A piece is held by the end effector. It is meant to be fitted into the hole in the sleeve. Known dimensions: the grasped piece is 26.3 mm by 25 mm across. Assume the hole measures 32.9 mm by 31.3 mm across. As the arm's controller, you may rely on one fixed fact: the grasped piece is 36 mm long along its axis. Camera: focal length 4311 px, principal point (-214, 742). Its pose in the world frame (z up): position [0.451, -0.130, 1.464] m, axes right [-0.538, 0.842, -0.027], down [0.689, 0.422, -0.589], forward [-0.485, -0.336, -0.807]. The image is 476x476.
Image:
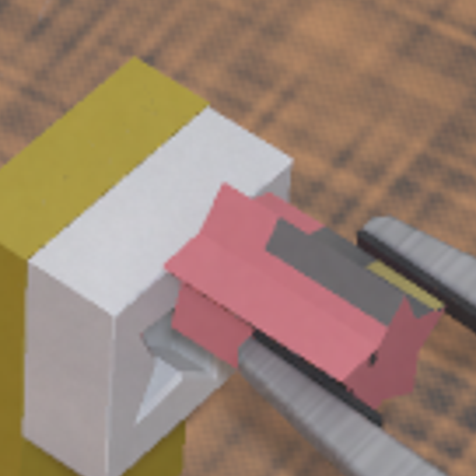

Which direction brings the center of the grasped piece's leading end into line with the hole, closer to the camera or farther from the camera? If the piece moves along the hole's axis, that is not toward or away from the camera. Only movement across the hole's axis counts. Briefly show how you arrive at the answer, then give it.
Leading end at (212, 249), hole at (198, 326)
Gap along the axis ≈ 1.7 mm
Pushed straight in, it lands at (204, 244)
Its miss has a component of 39.3 px closer to the camera
Scale that way ≈ 2.5 px/mm
Offset = 39.3 / 2.5 = 15.7 mm
So: Farther
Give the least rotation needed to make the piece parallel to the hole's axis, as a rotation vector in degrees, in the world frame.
[-2, 0, 1]
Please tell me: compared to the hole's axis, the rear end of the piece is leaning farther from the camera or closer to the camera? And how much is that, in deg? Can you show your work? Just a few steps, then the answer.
Leading end at (212, 249)
30 mm back along its center line: (361, 343)
If it were straight, that would be at (364, 344)
The difference has a component of 2.7 px closer to the camera
At about 2.36 px/mm, that's 2.7 / 2.36 = 1.1 mm
Its rear end leans asin(1.1 / 30) = 2° that way, so its leading end points farther from the camera
So: 2 deg closer
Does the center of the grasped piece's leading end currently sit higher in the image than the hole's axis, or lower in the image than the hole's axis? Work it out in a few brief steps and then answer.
Leading end at (212, 249), hole at (198, 326)
Gap along the axis ≈ 1.7 mm
Pushed straight in, it lands at (204, 244)
Its miss has a component of 73.0 px up in the image
Scale that way ≈ 6.36 px/mm
Offset = 73.0 / 6.36 = 11.5 mm
So: Higher
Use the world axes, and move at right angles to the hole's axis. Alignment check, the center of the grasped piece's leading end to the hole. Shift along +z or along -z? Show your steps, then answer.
Move down in the image ≈ 11.5 mm, along [0.79, -0.14, -0.59]
Move farther from the camera ≈ 15.7 mm, along [-0.58, 0.10, -0.81]
z: 11.5 × -0.59 + 15.7 × -0.81 = -19.5 mm
So: -z
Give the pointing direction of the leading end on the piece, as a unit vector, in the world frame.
[-0.20, -0.98, -0.03]
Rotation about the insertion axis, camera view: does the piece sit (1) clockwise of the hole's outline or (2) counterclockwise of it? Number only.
2
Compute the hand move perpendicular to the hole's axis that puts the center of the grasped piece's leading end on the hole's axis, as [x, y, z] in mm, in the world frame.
[0.0, 0.0, -19.4]
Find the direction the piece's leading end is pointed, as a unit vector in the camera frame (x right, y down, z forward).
[-0.72, -0.53, 0.45]
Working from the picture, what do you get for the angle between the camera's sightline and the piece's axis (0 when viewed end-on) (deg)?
64
